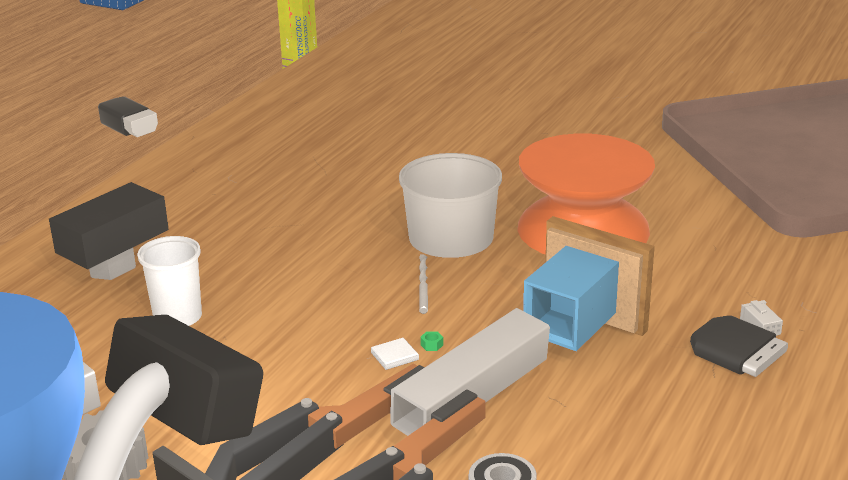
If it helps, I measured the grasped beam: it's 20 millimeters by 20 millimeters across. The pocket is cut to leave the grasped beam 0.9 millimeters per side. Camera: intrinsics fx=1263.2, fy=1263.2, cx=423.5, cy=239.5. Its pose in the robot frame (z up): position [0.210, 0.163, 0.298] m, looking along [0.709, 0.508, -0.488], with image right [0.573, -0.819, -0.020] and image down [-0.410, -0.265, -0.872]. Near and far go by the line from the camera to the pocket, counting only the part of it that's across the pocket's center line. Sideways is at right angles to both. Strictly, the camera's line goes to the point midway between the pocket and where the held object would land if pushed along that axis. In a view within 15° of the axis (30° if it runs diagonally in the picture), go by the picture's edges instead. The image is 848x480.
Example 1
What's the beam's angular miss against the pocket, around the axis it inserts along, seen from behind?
4 degrees clockwise
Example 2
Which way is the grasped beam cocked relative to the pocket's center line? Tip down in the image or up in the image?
down
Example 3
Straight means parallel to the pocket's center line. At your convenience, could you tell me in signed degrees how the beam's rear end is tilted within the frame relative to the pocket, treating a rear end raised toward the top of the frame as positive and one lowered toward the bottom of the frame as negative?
+6°
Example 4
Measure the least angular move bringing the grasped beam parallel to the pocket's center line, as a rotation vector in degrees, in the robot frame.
[0, 0, 8]
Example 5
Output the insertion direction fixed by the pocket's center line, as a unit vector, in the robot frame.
[1.00, 0.00, 0.00]
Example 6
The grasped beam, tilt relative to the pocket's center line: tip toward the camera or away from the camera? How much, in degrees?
toward, 5 degrees
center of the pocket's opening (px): (550, 316)
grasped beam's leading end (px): (530, 333)
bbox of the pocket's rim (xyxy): [529, 289, 571, 342]
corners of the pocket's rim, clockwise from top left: (530, 289), (571, 302), (569, 342), (529, 328)
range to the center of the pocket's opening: 59.0 cm
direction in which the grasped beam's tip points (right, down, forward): [0.68, -0.38, 0.63]
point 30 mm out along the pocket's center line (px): (516, 346)
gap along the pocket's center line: 17.4 mm
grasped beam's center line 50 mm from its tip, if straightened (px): (470, 388)
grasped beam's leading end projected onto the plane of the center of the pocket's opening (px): (550, 316)
